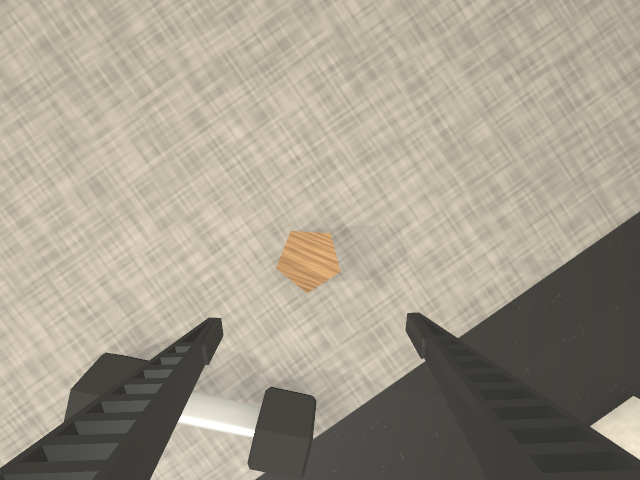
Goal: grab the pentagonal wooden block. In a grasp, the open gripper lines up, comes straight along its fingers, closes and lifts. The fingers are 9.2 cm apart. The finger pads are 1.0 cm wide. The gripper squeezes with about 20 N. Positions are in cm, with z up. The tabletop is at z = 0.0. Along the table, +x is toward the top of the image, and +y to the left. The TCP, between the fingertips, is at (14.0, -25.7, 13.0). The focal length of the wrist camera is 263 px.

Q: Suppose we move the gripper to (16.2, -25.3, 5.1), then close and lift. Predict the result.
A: The fingers miss it, and close on air.

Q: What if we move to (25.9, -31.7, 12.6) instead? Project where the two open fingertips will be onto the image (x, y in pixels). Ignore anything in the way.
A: (343, 91) and (520, 90)

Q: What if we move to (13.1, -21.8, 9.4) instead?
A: (180, 321) and (325, 317)

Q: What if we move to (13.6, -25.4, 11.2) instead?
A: (229, 322) and (390, 318)

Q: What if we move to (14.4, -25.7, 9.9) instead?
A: (239, 301) and (388, 298)

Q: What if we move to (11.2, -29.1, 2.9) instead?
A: (301, 317) and (404, 314)

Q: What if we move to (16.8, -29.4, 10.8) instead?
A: (300, 264) and (455, 260)

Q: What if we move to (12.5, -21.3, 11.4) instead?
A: (154, 343) and (319, 338)

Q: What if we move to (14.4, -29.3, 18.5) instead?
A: (284, 378) and (590, 369)
